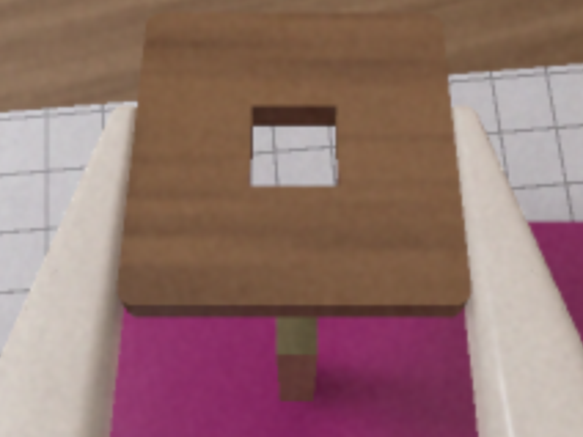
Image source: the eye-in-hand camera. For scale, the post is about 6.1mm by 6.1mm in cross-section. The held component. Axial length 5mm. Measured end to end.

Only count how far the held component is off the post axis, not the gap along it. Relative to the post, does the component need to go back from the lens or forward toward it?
Forward toward the lens, 12 mm.
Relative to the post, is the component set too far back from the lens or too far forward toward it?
Too far back from the lens, 12 mm.
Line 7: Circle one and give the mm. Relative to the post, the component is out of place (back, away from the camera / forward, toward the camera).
Back, away from the camera, 12 mm
